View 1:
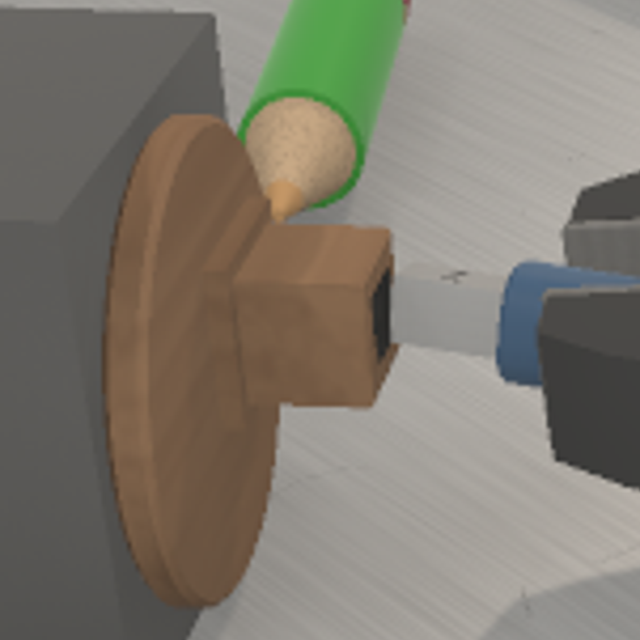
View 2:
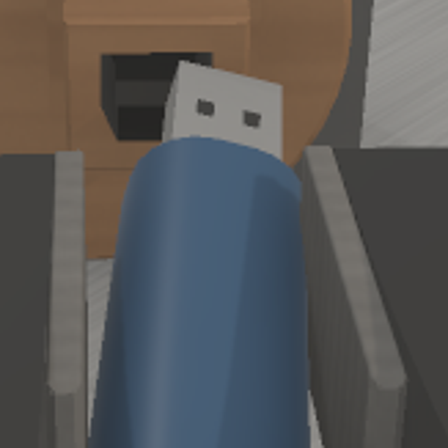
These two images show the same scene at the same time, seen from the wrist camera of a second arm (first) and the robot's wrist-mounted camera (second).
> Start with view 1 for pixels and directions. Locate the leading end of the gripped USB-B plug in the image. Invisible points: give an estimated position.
(399, 302)
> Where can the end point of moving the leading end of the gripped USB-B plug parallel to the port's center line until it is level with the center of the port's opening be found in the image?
(392, 301)
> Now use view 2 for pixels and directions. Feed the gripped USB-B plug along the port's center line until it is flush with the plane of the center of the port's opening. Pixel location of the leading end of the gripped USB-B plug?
(217, 103)
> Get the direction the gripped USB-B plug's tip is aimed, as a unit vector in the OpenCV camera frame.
[0.11, -0.59, 0.80]
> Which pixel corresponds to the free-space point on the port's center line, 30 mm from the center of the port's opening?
(165, 341)
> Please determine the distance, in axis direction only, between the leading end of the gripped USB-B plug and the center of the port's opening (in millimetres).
0.7 mm
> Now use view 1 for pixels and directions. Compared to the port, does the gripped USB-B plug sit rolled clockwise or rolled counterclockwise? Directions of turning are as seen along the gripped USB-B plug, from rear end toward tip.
Clockwise
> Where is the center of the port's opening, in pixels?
(382, 317)
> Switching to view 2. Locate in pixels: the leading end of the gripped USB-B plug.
(218, 108)
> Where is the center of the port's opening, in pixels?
(156, 98)
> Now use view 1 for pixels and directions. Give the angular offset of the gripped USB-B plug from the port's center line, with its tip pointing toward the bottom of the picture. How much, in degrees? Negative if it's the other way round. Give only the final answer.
-7
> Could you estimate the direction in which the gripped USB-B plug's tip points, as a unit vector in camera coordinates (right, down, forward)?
[-0.98, -0.17, 0.09]
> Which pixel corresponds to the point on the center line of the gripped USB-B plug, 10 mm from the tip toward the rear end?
(492, 317)
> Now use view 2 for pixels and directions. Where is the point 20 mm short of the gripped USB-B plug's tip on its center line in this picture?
(207, 279)
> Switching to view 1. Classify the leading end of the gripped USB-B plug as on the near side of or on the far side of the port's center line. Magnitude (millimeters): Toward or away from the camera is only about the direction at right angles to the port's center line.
Far side, 4.6 mm
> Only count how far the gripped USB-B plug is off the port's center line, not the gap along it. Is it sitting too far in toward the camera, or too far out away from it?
Too far out away from it
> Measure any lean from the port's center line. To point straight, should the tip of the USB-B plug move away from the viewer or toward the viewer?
toward
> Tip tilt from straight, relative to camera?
2° away from the camera.
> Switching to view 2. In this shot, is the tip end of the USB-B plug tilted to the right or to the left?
It's tilted to the right.
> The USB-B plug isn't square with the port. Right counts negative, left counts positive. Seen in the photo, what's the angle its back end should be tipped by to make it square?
-5°
